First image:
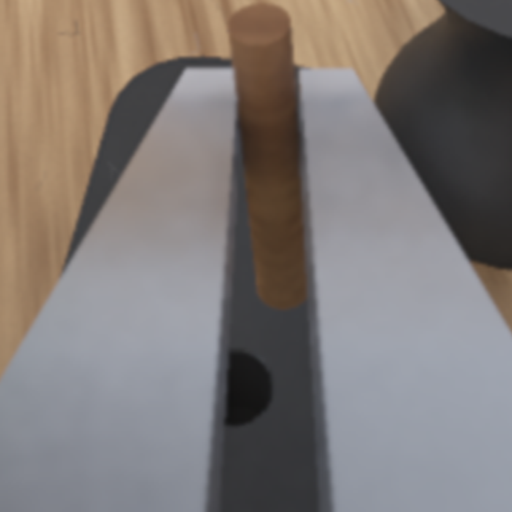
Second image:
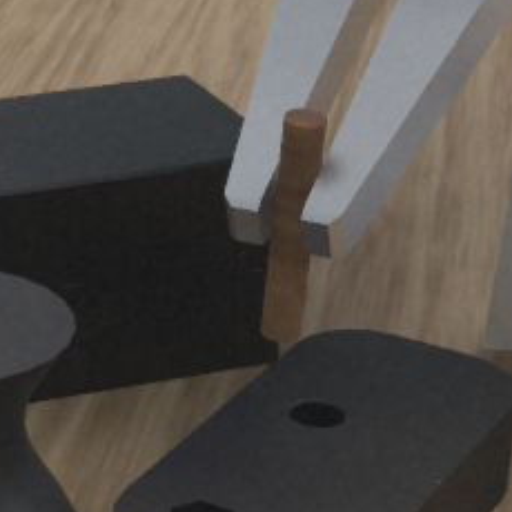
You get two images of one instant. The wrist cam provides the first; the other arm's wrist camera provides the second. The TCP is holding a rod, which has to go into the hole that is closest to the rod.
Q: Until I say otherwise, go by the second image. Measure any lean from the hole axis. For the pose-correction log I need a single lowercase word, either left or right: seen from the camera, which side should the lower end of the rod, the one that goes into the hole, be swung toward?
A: right

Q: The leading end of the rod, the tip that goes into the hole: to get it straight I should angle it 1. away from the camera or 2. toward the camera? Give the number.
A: 2

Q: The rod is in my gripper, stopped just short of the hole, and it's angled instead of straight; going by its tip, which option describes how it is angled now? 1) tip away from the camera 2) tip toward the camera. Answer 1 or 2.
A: 1

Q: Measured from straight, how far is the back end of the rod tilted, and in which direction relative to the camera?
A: 7°, toward the camera

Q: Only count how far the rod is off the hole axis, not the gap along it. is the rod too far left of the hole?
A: yes

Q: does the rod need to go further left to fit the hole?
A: no

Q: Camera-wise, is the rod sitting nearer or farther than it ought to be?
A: nearer

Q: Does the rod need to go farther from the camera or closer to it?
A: Farther from the camera, by 1 mm.
